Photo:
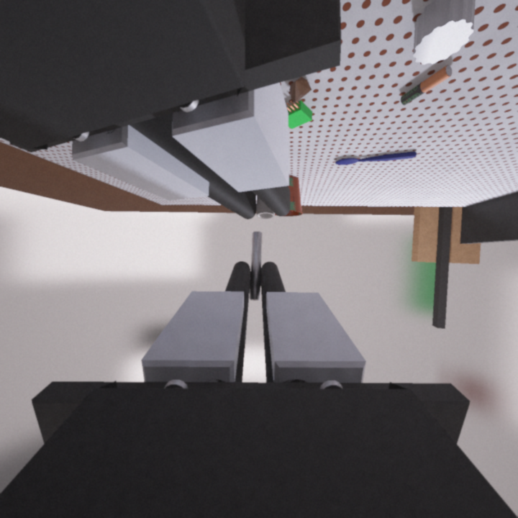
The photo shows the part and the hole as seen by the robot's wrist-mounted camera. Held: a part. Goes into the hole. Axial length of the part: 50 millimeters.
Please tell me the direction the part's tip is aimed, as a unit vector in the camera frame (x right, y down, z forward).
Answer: [0.04, -0.99, 0.17]
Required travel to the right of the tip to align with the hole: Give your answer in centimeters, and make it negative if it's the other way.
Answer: +0.61
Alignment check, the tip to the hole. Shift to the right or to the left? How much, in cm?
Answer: 0.61 cm right
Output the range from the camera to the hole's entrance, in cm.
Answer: 16.6 cm
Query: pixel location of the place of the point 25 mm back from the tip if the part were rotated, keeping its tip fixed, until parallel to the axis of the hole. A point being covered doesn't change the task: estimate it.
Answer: [256, 265]
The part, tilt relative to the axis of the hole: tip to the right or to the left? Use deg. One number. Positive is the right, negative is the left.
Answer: +1
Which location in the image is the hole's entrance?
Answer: [265, 216]
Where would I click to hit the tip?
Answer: [257, 232]
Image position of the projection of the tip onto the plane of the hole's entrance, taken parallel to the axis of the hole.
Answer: [257, 216]
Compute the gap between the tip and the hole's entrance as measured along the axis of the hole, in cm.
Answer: 1.21
